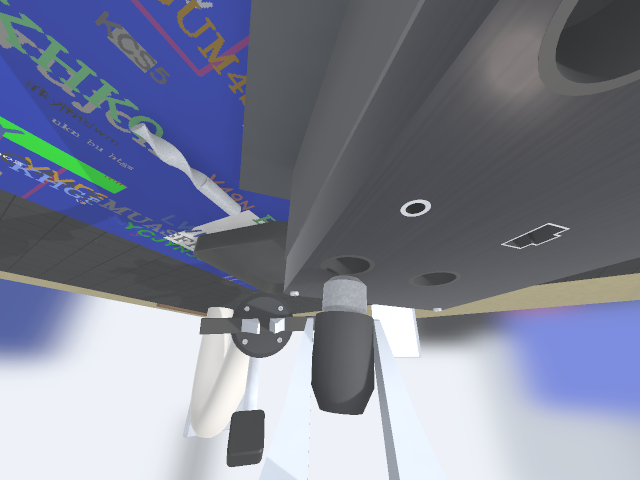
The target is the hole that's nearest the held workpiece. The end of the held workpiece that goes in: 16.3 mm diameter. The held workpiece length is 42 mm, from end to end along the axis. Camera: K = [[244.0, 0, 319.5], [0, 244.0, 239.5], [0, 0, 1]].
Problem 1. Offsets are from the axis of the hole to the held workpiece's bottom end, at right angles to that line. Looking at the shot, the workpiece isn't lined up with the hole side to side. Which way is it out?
Left
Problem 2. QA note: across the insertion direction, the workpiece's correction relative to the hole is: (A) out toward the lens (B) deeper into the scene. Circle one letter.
A
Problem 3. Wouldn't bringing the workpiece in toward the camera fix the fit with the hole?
Yes
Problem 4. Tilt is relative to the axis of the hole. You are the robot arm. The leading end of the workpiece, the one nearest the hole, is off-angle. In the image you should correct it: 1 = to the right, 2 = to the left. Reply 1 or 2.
2
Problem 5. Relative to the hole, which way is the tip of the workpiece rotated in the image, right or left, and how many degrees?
Right, 3 degrees
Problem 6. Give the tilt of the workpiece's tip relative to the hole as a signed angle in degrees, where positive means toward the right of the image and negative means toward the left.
+3°
